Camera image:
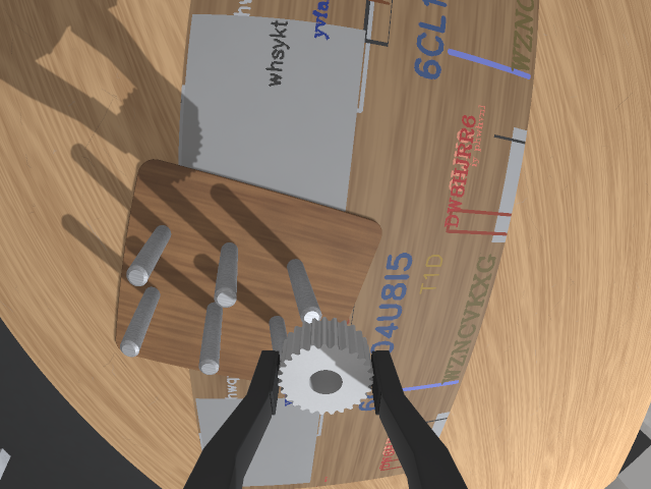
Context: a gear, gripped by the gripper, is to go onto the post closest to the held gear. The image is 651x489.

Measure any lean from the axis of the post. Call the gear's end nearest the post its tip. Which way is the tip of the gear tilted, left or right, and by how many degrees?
Right, 11 degrees
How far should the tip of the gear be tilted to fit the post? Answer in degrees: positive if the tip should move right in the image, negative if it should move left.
-11°
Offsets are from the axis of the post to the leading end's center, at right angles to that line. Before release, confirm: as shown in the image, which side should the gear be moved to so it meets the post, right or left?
Left
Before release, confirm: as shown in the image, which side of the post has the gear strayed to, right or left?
Right
